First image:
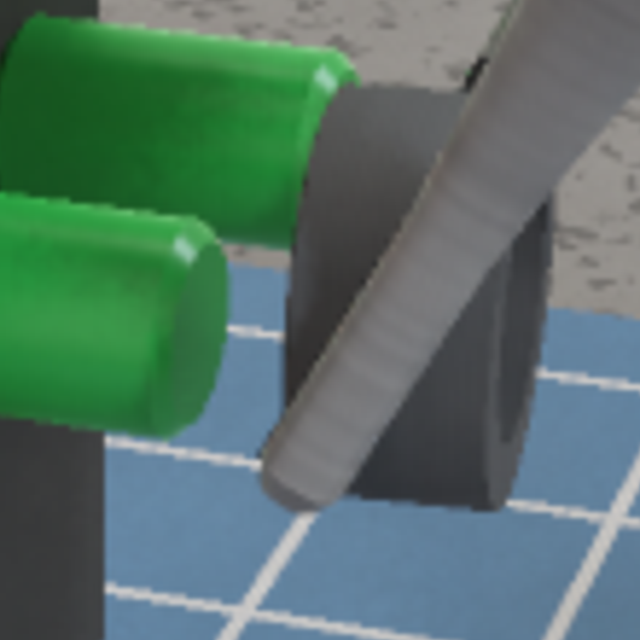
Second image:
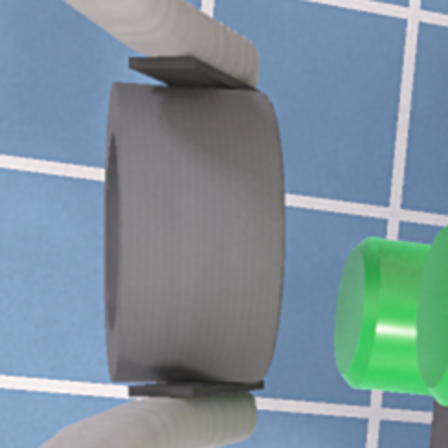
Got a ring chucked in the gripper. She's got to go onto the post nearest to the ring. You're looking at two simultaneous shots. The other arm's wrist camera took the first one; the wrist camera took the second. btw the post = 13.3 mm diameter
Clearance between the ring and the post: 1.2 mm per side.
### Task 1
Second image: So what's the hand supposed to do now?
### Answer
Tilt the ring's tail end 5° up in the image, pivoting on its leading end. Move the ring 5.1 mm down in the image and 6.0 mm away from the camera. Then push it straight on.
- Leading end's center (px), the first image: (324, 290)
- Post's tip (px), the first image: (200, 333)
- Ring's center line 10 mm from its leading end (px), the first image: (496, 305)
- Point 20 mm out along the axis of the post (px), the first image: (522, 380)
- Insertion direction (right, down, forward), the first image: [-0.93, -0.20, 0.30]
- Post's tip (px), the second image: (349, 310)
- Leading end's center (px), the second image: (260, 238)
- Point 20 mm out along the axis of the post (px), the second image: (110, 283)
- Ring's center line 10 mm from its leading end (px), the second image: (132, 234)
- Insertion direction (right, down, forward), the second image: [0.94, 0.09, 0.34]
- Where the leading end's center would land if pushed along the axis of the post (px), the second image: (371, 252)
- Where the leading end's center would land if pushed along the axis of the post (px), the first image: (174, 269)
